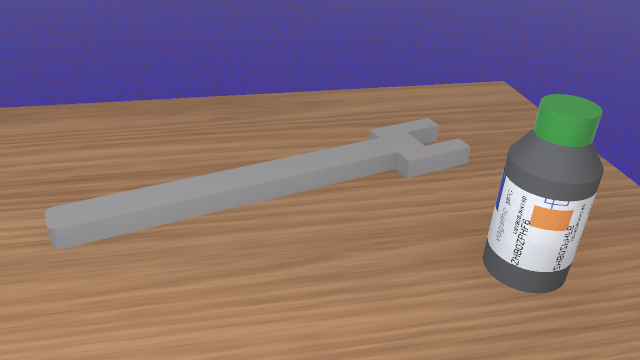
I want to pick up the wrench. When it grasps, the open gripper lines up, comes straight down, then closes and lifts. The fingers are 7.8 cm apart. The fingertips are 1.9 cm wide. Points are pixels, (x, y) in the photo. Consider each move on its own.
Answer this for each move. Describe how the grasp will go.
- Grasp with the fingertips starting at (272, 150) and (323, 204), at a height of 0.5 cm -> It's held firmly, and lifts cleanly.
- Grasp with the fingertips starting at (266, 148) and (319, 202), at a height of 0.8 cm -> It's held firmly, and lifts cleanly.
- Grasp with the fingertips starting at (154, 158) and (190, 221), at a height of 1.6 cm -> The fingers miss it, and close on air.
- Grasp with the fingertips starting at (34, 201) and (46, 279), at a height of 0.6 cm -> It slips out as the fingers close.
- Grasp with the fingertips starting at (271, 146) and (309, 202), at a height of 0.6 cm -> It slips out of the fingers as they lift.
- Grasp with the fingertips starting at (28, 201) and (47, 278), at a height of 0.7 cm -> It slips out as the fingers close.
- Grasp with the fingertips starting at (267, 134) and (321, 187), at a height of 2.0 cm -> The fingers miss it, and close on air.
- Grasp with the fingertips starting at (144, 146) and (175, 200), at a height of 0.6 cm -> A finger hits the wrench on the way in.
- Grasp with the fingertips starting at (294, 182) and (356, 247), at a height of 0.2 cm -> A finger hits the wrench on the way in.
